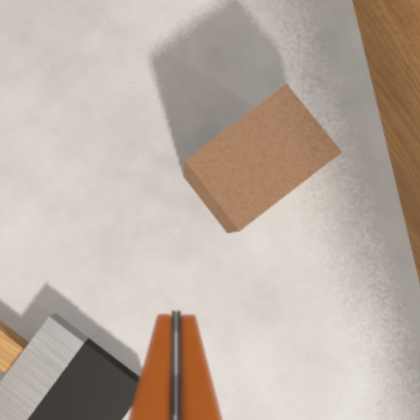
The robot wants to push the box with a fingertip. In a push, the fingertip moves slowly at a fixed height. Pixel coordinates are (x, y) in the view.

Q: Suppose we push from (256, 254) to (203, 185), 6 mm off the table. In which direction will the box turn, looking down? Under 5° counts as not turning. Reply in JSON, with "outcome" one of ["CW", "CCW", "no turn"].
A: {"outcome": "CW"}
